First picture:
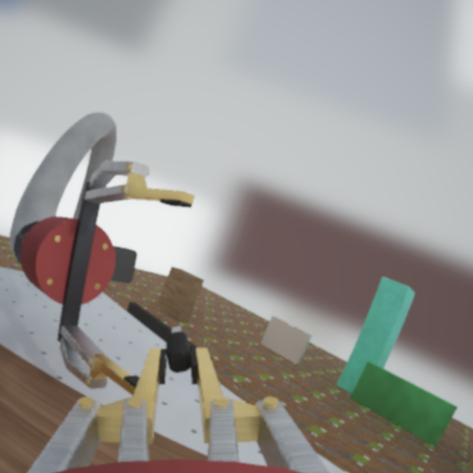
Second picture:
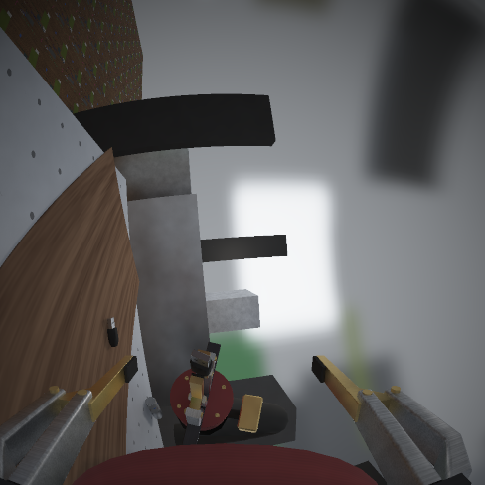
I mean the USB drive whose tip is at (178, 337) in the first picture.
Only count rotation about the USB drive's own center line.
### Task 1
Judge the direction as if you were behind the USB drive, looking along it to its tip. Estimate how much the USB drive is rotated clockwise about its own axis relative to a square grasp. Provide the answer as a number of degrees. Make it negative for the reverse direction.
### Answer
-10
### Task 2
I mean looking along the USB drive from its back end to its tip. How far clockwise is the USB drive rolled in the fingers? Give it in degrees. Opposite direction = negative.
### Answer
-10
